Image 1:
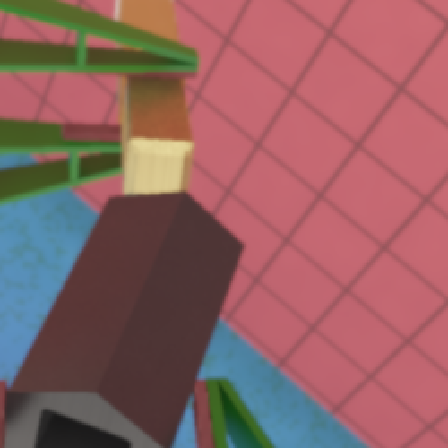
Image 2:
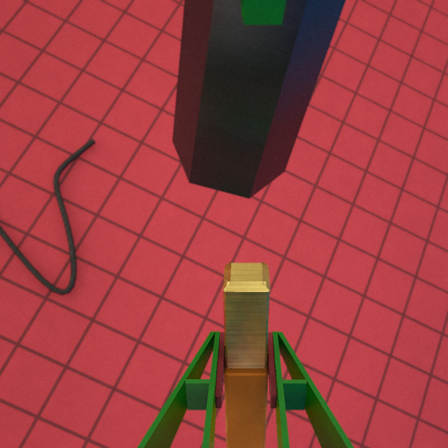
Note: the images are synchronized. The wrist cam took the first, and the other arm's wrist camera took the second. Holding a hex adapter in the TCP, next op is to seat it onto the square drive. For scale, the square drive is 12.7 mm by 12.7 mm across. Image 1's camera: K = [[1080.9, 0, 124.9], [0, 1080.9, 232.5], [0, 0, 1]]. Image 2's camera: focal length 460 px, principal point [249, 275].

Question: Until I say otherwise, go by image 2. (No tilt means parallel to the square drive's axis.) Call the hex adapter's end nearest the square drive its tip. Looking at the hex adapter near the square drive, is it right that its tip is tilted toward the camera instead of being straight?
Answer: No
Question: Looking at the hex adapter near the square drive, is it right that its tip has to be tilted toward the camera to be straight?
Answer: Yes
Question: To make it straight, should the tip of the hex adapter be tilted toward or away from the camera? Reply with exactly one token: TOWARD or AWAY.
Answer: TOWARD
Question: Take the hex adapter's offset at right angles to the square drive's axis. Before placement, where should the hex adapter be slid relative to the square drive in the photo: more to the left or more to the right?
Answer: It should be slid more to the right.
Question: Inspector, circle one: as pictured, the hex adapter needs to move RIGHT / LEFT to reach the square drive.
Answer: Right
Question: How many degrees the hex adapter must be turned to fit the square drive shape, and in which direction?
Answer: 7° counterclockwise
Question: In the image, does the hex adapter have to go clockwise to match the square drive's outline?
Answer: No.
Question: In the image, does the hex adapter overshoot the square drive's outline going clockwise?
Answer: Yes.
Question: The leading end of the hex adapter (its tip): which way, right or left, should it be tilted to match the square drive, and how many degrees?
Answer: Right, 11°
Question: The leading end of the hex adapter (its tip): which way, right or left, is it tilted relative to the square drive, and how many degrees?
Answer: Left, 11°
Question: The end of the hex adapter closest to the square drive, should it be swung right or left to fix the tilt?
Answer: It should be swung right.
